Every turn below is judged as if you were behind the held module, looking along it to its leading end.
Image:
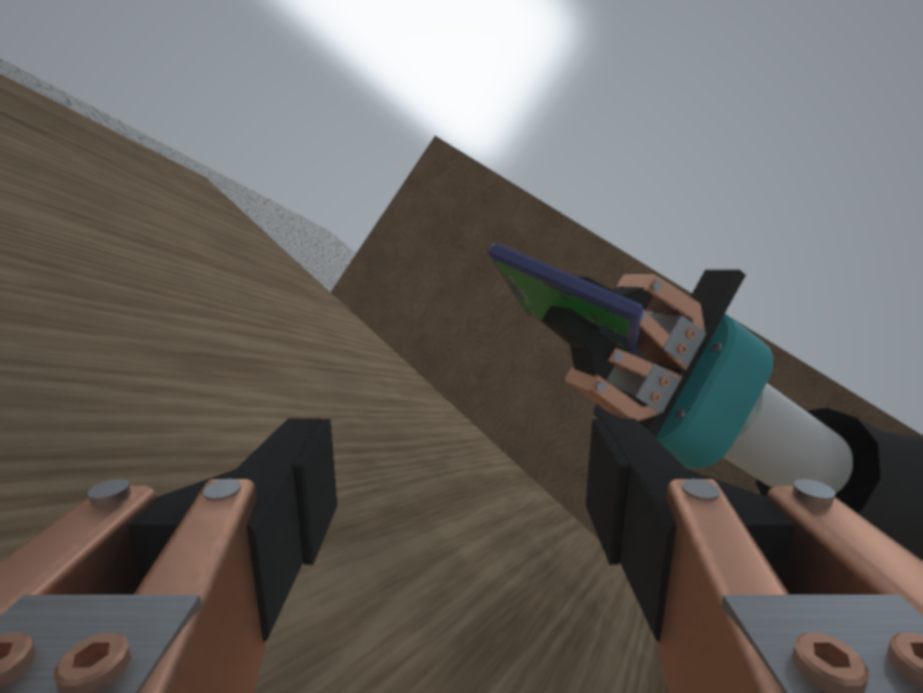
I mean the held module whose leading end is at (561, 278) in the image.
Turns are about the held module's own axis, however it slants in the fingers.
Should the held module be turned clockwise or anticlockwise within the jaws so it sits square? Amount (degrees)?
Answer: 2° anticlockwise
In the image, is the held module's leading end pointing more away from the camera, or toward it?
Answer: toward
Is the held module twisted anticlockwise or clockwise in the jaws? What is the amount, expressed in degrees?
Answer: 2° clockwise
